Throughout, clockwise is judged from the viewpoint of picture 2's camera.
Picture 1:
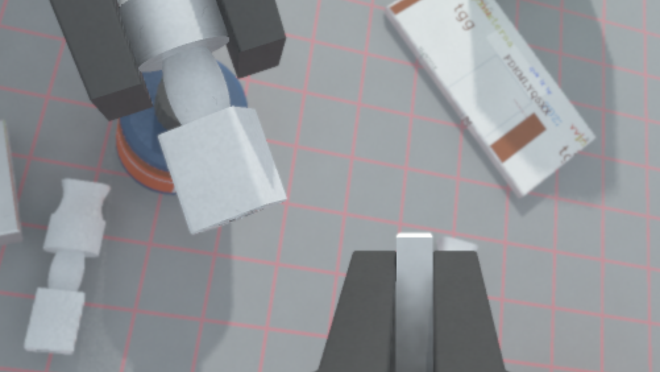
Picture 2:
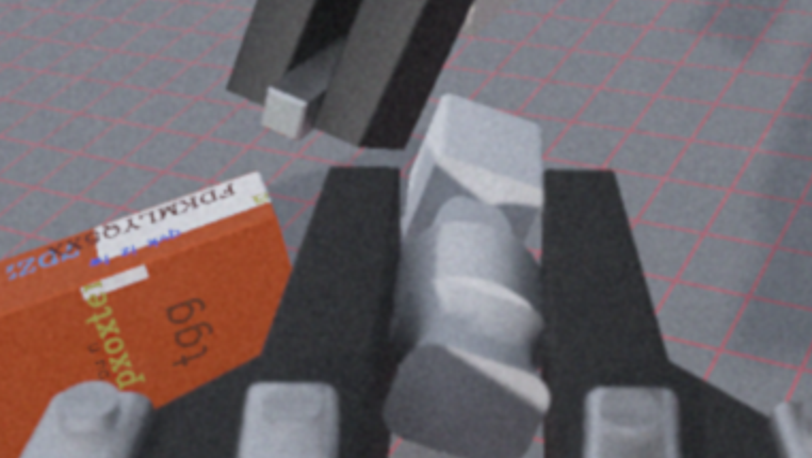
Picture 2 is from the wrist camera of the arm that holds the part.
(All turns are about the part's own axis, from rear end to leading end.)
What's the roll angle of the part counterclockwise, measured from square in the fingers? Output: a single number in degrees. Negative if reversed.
-20
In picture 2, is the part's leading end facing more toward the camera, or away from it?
away
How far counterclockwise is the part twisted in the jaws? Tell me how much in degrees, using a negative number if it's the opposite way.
-20
